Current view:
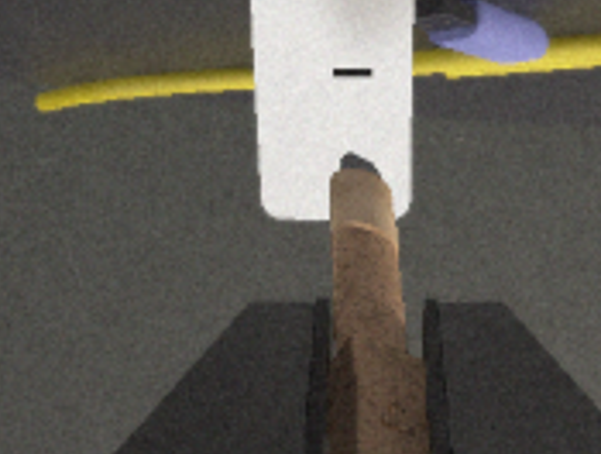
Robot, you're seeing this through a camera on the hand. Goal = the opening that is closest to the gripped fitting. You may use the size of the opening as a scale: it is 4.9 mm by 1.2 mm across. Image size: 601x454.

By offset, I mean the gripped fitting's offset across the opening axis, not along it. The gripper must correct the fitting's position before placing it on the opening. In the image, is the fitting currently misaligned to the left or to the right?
To the right

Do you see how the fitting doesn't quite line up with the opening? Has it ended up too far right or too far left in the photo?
It's ended up too far right.

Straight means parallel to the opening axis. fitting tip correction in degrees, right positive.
2

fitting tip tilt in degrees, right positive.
-2

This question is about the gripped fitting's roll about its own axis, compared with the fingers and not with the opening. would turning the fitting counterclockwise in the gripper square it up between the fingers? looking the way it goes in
yes

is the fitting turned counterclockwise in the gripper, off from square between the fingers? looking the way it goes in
no

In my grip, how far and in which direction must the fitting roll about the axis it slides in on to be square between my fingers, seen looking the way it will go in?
29° counterclockwise

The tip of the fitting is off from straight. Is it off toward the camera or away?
away

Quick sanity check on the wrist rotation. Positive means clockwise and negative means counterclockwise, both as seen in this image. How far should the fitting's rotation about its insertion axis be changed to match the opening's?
-30°

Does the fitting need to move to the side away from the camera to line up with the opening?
No
